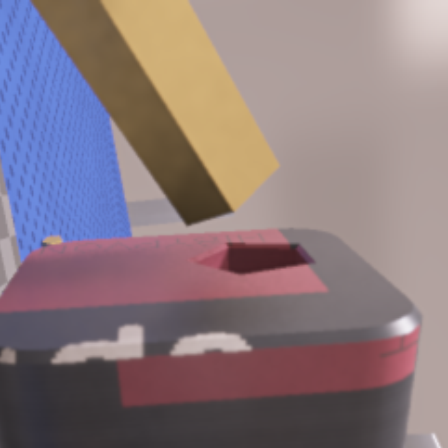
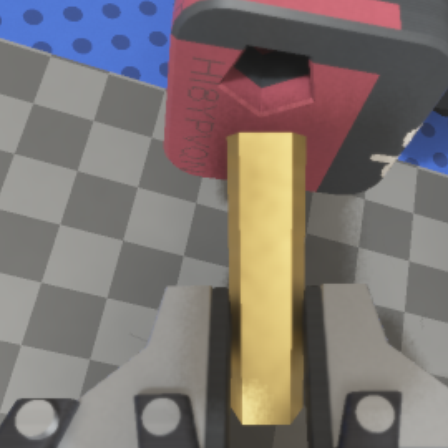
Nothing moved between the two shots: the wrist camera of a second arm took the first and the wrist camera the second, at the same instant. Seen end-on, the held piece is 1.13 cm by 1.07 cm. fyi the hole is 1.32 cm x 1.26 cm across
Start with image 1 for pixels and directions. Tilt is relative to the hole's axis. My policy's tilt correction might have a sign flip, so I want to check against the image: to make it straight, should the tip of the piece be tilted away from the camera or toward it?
The tip should be tilted toward the camera.
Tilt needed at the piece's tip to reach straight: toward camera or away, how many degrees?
Toward, 13°
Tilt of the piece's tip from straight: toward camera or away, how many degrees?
Away, 13°
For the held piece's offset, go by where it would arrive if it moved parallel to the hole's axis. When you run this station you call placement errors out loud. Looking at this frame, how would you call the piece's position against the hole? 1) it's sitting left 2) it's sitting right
1
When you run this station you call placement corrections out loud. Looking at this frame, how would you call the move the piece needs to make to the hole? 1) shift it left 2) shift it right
2
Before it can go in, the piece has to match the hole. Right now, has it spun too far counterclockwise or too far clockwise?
counterclockwise
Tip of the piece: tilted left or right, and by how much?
Right by 30°
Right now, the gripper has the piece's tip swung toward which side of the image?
Right
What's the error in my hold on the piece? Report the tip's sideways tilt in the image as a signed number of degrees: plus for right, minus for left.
30°
